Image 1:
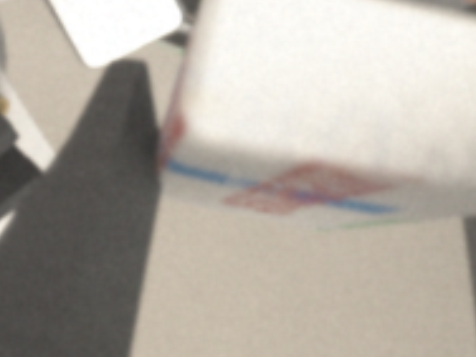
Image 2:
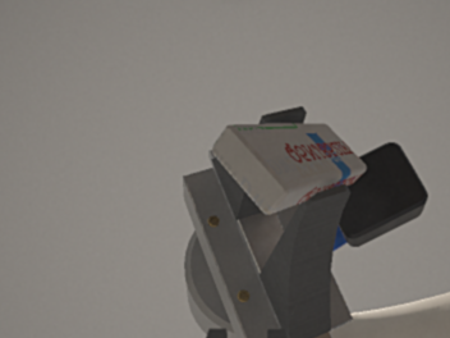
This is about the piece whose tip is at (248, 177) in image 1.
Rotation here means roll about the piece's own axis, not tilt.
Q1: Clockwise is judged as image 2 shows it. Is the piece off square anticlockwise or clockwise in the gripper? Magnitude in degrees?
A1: 10° anticlockwise
